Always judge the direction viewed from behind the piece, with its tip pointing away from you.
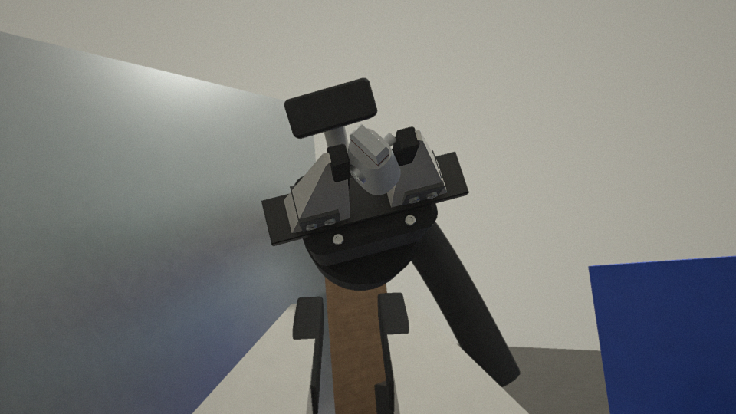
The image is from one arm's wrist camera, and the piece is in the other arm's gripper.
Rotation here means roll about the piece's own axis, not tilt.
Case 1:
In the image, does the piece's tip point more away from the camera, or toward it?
toward
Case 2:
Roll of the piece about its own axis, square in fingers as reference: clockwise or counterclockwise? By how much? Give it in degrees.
clockwise, 29.7 degrees
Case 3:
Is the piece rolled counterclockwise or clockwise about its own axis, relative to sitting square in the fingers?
clockwise
